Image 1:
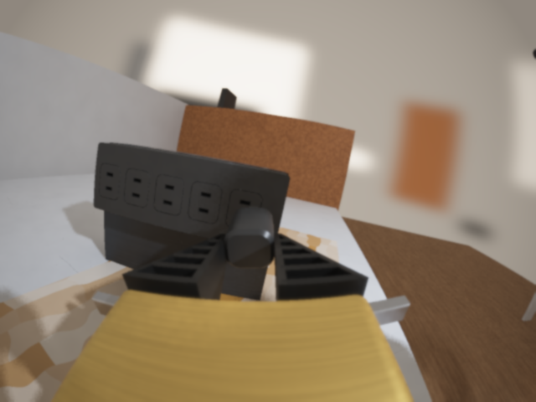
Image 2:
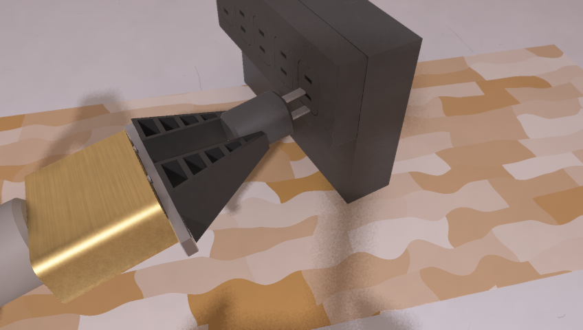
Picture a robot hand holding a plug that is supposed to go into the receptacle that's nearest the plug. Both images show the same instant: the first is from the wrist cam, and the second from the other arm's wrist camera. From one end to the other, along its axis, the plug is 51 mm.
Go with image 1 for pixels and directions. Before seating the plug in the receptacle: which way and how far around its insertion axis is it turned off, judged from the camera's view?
counterclockwise 13°
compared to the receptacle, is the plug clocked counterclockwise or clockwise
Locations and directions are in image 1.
counterclockwise
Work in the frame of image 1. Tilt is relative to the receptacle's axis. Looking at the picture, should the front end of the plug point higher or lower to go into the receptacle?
lower
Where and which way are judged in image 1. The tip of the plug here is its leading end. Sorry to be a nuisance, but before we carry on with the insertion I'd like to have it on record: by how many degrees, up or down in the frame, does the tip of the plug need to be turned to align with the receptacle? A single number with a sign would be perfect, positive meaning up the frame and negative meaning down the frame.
-8°
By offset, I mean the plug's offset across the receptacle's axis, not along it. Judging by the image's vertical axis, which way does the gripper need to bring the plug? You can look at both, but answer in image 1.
Up
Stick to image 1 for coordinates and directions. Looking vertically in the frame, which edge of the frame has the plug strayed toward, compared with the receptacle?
The bottom edge
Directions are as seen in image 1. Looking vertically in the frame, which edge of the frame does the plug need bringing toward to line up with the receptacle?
The top edge
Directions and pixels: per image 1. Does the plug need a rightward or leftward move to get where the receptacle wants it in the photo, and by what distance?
Leftward, 8 mm
